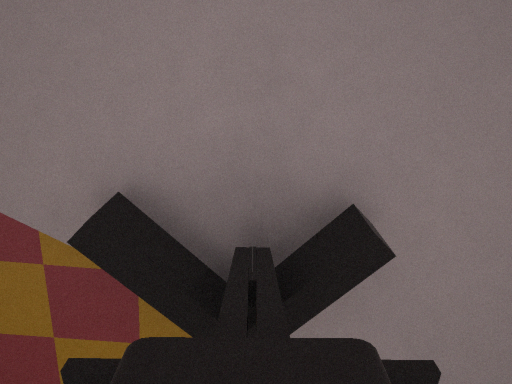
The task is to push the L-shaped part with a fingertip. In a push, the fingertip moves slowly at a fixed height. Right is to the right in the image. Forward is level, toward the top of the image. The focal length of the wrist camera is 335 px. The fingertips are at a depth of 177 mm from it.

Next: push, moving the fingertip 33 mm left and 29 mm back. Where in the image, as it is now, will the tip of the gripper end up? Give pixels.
[192, 303]

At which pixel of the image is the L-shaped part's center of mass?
[235, 280]

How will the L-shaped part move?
It slides along with almost no turn.

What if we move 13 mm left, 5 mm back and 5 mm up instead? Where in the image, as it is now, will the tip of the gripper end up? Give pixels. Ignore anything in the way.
[227, 271]
